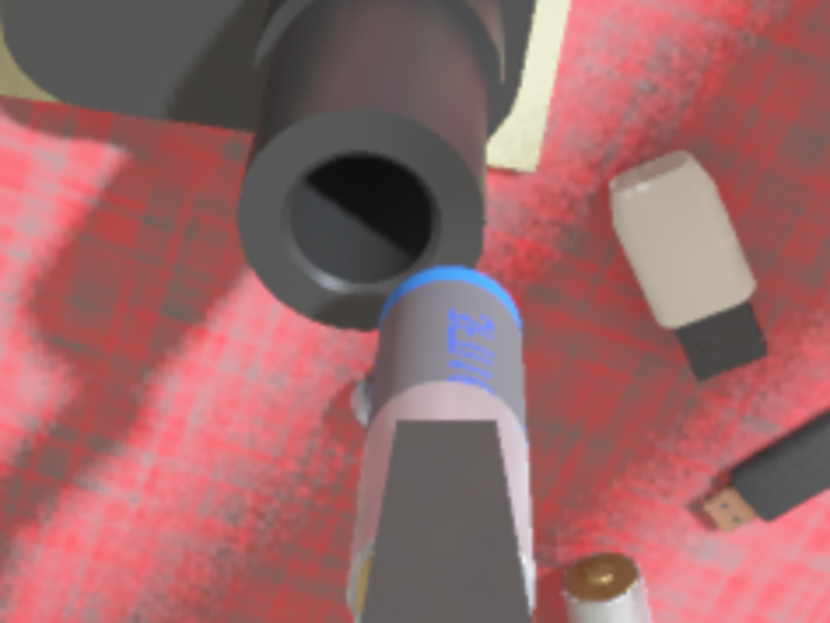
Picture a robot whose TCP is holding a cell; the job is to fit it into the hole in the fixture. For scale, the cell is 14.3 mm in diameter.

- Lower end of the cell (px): [449, 332]
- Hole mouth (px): [361, 225]
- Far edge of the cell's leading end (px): [443, 396]
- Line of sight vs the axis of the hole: 29°
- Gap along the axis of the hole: 16 mm
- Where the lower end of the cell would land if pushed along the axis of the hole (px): [452, 253]
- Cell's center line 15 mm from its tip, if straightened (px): [446, 417]

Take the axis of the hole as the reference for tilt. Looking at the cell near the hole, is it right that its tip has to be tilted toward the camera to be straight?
Yes

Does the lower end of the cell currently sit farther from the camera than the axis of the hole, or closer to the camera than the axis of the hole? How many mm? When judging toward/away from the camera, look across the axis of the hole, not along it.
Farther, 2 mm

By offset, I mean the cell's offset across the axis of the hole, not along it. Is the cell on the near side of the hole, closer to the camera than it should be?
No
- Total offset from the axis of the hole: 10 mm
